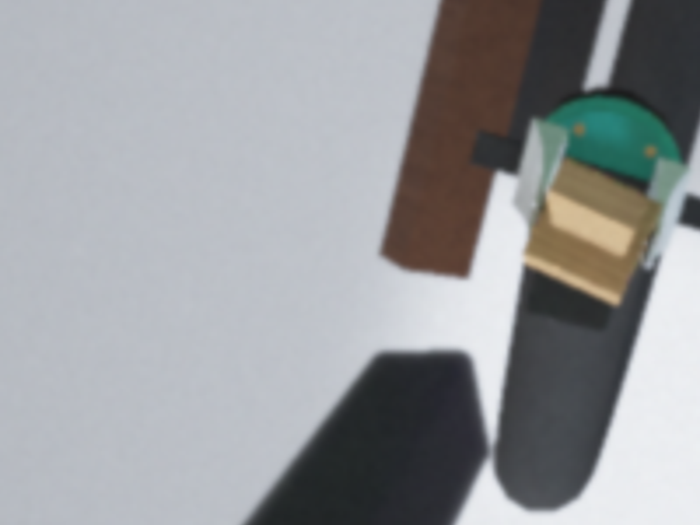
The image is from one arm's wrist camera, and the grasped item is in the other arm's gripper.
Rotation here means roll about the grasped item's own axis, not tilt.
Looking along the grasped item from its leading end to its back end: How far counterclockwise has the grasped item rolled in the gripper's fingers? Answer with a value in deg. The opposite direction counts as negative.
-9.5

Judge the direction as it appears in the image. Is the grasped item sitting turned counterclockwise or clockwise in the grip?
clockwise

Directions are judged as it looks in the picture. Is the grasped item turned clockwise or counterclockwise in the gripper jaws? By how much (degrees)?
clockwise, 9.5 degrees

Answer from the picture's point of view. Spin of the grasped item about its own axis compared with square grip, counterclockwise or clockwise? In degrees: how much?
clockwise, 9.5 degrees
